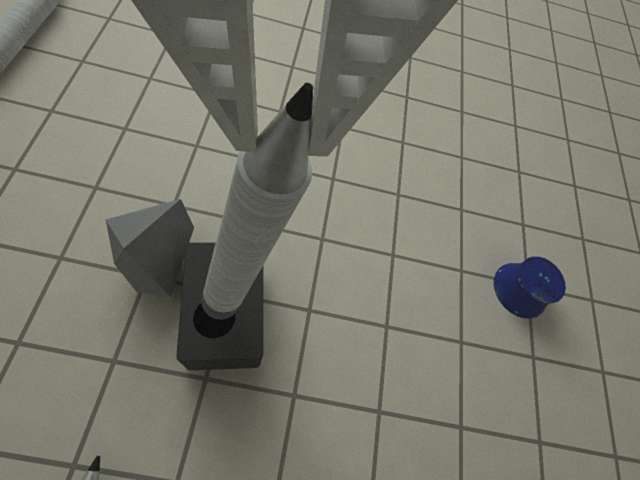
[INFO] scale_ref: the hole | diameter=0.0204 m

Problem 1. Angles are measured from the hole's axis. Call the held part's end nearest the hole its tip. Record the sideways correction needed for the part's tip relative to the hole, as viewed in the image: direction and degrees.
Right, 9°
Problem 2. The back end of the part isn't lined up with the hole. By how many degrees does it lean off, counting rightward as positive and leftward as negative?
+9°
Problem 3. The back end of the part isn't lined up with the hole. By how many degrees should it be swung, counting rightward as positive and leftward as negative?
-9°
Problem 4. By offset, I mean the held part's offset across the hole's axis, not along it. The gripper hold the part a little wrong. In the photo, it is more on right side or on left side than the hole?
Right side
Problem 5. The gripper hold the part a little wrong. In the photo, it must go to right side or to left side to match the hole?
Left side
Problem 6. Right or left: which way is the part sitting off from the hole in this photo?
right
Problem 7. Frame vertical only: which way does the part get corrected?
Toward the bottom
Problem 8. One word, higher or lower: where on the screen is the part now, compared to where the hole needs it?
higher
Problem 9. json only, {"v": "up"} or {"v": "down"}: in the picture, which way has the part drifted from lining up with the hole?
{"v": "up"}
